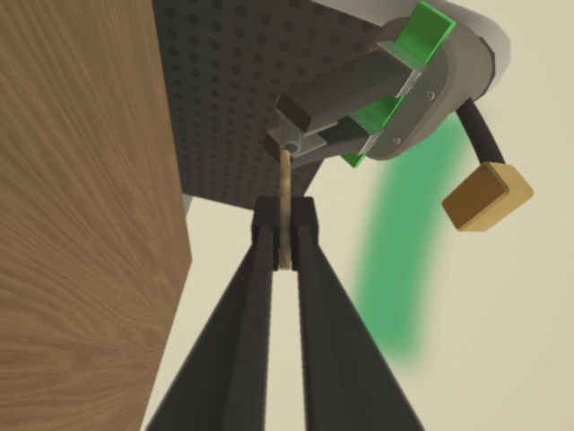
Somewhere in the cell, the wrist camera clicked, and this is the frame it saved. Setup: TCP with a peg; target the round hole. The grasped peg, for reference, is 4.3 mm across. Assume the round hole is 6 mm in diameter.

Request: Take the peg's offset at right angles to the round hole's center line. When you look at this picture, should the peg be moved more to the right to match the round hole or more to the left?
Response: right
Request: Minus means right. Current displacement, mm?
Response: 2.4 mm
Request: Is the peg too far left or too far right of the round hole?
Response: left
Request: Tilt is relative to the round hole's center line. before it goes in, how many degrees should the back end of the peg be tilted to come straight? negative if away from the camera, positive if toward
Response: +11°
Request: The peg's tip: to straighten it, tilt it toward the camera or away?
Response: Away, by 11°.
